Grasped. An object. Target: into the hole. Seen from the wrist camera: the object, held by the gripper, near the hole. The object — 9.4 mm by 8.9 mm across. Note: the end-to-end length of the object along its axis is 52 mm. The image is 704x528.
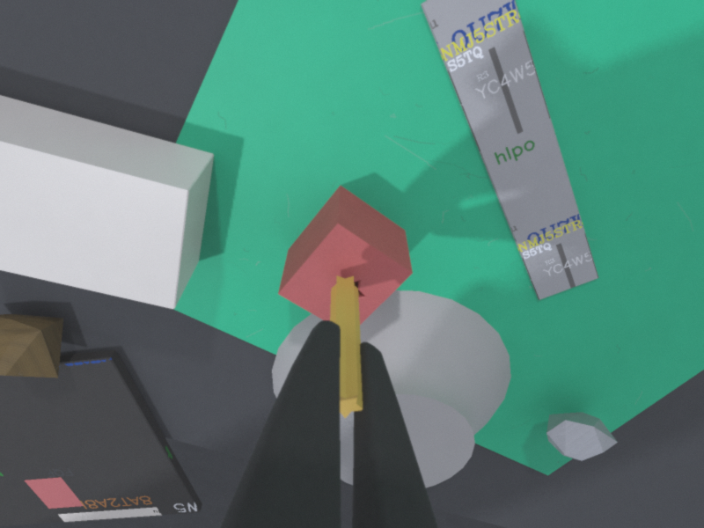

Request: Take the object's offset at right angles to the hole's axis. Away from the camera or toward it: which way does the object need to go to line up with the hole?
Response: away
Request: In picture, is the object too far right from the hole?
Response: No
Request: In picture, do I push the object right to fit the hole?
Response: Yes
